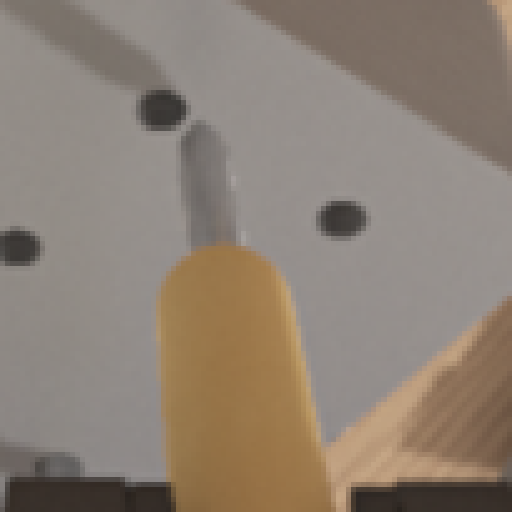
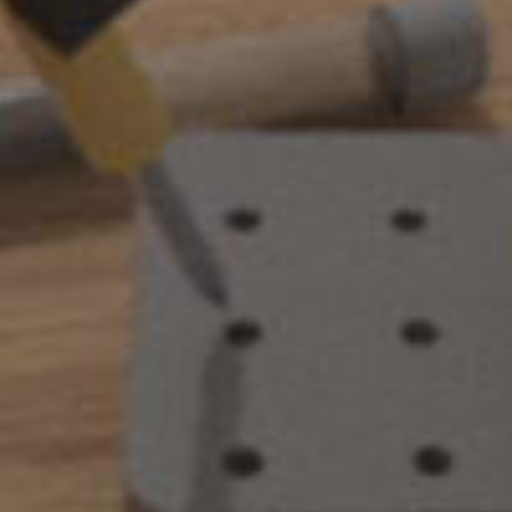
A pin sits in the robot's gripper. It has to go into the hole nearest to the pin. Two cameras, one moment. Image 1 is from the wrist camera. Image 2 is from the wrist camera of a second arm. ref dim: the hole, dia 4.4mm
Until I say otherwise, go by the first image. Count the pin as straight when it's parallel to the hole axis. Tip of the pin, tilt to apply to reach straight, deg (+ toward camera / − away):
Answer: 24°
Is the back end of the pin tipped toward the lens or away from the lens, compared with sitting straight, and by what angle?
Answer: Toward the lens, 24°
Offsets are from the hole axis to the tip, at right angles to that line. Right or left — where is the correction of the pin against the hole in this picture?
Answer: Left
